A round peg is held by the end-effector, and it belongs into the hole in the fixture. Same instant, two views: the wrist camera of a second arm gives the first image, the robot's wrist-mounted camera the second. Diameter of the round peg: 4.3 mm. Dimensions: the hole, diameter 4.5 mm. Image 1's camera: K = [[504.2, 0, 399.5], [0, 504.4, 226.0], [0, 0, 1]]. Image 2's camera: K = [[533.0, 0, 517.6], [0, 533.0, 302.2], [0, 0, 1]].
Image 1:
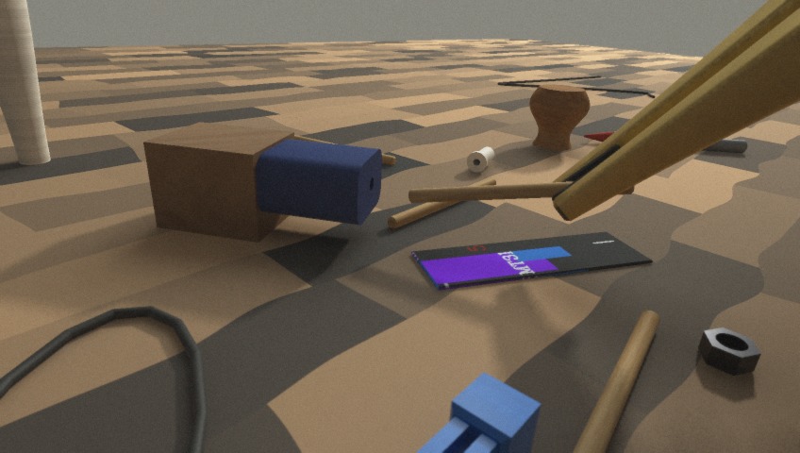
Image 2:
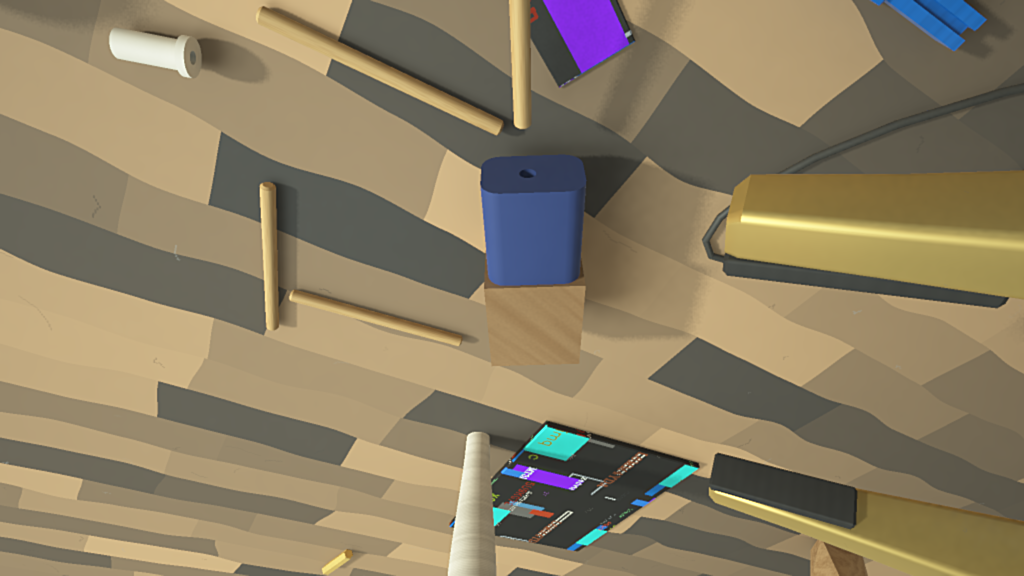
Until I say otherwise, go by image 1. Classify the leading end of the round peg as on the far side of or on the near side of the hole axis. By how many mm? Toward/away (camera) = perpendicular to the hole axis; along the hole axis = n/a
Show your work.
Image 1: leading end at x=409, y=196, hole at x=371, y=184
Image 2: leading end at x=522, y=125, hole at x=527, y=173
Let g be the gap along the axis, d the offset away from image 1's camera, and s the offset downward in image 1
s ≈ 2.2 mm
In image 1 it looks 12.0 mm out along the axis: 0.97 g + 0.24 d = 12.0
In image 2 it looks -1.0 mm across the axis (right is positive): -0.94 d + 0.33 s = -1.0
Solving: g = 11.9 mm, d = 1.8 mm
Answer: 1.8 mm to the far side

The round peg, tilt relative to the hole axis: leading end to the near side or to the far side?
Far side

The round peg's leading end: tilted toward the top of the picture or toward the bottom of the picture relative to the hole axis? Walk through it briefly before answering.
Leading end at x=409, y=196
50 mm back along its center line: x=580, y=188
If it were straight, that would be at x=577, y=217
The difference has a component of 28.3 px toward the top of the picture
At about 3.49 px/mm, that's 28.3 / 3.49 = 8.1 mm
Its rear end leans asin(8.1 / 50) = 9° that way, so its leading end points toward the bottom of the picture
Answer: Down
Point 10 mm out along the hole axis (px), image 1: x=403, y=188
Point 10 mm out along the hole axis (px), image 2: x=527, y=137
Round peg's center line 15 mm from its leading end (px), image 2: x=521, y=68
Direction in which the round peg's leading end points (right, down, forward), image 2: [0.03, 0.59, 0.81]
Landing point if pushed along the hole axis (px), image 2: x=523, y=168
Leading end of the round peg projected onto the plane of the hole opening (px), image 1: x=372, y=191

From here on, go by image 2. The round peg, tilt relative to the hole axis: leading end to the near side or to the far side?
Far side

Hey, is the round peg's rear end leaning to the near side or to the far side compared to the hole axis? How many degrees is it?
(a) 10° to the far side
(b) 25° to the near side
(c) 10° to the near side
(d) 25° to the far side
c
